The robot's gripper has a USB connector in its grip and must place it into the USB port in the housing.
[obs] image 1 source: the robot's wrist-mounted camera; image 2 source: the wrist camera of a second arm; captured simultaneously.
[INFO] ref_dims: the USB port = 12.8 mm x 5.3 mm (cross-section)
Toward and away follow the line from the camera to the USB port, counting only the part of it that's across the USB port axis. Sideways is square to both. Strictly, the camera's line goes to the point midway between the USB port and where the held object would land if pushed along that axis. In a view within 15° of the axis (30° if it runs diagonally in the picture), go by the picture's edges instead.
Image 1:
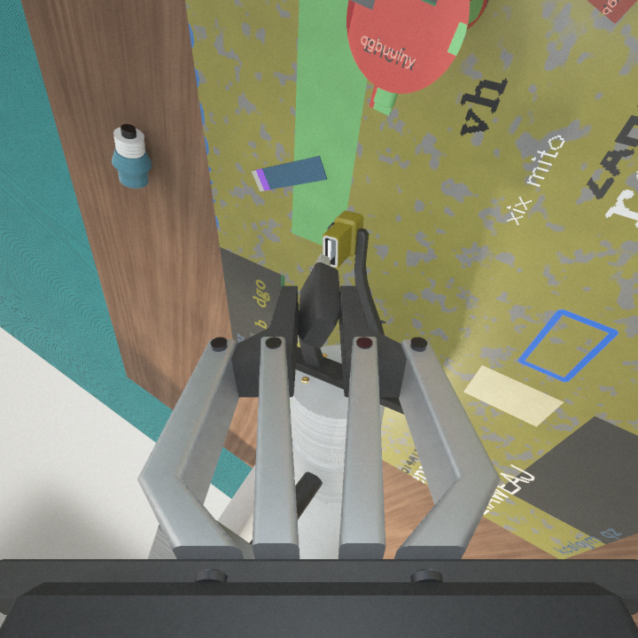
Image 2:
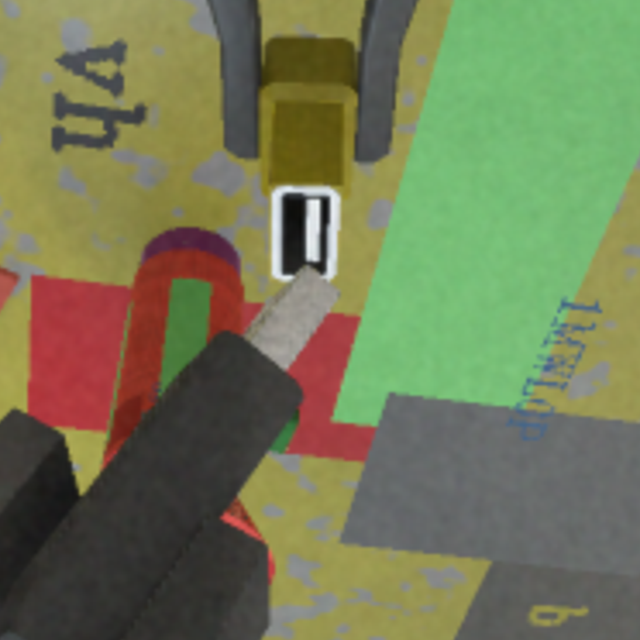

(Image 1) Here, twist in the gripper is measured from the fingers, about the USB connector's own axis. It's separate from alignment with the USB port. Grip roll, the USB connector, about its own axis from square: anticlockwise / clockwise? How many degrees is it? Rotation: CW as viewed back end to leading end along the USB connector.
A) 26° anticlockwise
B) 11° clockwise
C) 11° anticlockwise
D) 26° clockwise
D
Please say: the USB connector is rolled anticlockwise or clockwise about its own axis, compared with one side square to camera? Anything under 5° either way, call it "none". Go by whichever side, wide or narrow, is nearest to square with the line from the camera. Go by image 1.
Clockwise
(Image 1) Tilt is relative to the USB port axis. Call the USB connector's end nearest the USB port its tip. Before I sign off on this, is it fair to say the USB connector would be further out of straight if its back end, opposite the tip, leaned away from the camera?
No
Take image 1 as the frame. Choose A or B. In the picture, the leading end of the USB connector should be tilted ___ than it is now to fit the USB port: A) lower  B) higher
A
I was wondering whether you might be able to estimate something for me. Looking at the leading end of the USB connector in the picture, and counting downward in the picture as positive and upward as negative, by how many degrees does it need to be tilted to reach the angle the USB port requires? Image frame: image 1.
+21°
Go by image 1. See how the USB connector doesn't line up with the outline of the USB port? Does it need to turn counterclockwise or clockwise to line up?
counterclockwise
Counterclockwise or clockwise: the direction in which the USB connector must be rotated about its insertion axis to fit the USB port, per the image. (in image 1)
counterclockwise
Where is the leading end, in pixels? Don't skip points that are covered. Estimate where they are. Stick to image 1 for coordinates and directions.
[318, 266]
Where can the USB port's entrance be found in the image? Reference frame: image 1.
[330, 251]
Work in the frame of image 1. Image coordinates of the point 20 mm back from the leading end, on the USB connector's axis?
[318, 292]
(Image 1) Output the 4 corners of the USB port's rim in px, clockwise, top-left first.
[325, 237], [335, 240], [335, 265], [325, 262]
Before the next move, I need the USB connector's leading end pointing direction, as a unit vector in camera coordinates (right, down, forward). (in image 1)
[0.00, -0.61, 0.79]
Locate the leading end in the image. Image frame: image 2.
[301, 299]
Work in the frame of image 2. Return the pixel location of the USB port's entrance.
[304, 235]
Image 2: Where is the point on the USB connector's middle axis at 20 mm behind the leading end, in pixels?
[192, 447]
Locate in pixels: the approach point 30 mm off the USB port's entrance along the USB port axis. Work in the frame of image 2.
[297, 472]
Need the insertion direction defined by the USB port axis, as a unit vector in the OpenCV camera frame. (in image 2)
[0.03, -0.74, 0.67]
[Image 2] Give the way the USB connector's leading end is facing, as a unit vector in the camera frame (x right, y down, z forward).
[0.51, -0.67, 0.55]
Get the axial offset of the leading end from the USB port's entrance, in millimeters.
11
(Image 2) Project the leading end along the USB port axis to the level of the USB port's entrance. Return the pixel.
[304, 225]
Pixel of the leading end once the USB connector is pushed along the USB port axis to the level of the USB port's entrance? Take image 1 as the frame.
[330, 255]
